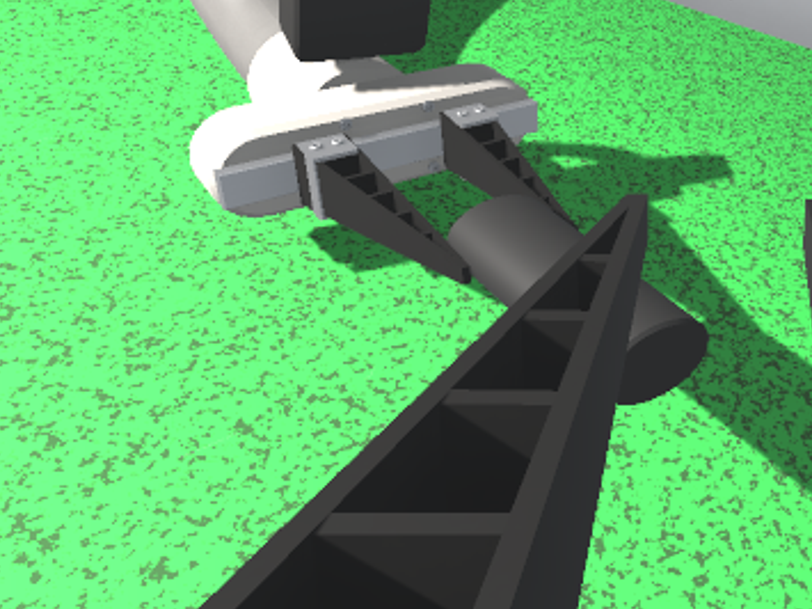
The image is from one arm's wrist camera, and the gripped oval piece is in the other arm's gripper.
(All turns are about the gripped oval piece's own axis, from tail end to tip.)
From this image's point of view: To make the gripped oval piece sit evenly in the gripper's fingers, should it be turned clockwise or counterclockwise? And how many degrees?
4° counterclockwise
